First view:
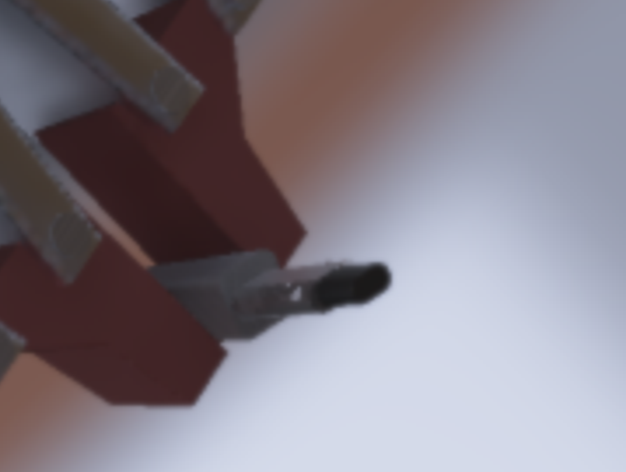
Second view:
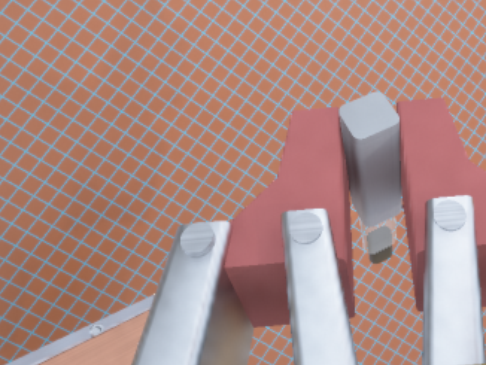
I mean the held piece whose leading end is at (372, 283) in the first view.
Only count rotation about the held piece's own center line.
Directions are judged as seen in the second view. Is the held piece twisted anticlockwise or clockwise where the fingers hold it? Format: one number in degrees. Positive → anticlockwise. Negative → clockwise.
22.7

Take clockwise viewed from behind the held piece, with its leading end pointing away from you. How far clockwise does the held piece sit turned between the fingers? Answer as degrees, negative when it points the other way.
-22.7

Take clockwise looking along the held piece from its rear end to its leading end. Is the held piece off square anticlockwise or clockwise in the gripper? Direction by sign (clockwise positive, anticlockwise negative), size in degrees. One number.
-22.7

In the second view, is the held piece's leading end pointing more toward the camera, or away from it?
away
